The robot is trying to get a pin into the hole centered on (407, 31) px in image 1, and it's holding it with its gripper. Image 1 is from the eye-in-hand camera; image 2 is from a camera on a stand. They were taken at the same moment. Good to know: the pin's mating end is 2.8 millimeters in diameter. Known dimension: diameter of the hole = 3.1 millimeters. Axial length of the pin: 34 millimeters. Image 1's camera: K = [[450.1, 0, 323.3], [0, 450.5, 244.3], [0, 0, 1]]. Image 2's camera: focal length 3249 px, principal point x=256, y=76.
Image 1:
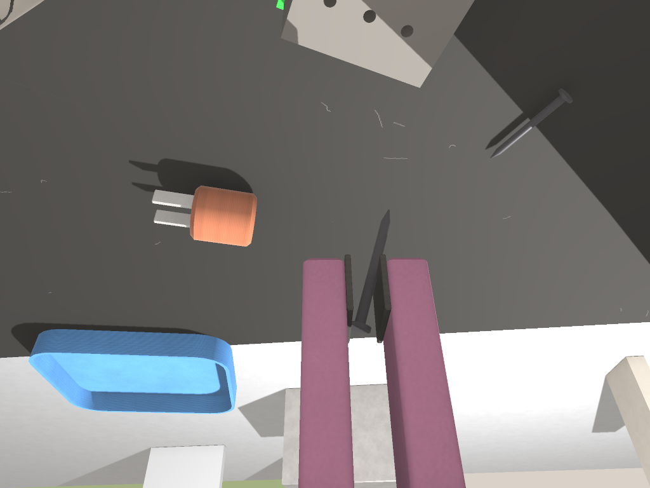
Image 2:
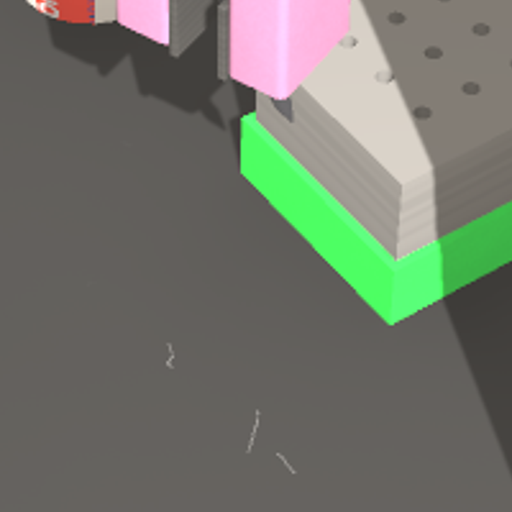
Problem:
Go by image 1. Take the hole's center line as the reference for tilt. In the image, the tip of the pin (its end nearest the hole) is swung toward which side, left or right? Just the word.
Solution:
right
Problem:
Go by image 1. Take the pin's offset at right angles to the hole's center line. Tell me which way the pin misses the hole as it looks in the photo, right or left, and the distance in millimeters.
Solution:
Left, 12.2 millimeters
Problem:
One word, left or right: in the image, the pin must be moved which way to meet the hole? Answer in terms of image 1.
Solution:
right
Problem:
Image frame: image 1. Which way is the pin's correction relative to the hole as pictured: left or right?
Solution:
Right
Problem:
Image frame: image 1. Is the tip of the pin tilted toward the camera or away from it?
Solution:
toward
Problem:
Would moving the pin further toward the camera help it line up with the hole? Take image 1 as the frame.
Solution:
Yes
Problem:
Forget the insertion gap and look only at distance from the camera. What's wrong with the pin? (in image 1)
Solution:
Too far from the camera.
